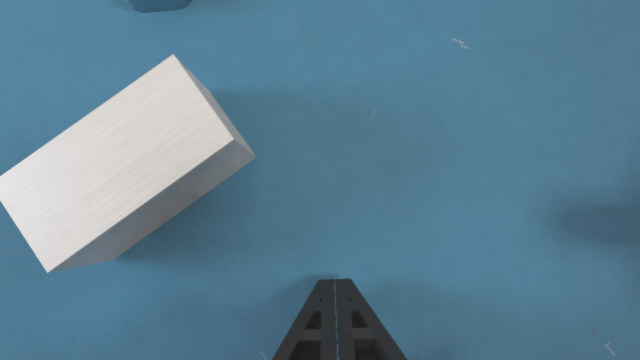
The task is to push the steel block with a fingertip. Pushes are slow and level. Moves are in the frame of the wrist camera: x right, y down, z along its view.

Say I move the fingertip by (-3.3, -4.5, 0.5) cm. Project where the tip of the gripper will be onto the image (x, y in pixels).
(213, 123)

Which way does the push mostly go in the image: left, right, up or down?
up

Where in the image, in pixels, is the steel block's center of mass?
(139, 168)

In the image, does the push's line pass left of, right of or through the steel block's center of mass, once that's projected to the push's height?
Right of it

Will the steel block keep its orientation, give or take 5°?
No

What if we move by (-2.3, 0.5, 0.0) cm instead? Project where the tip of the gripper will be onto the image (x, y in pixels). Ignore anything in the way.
(246, 311)
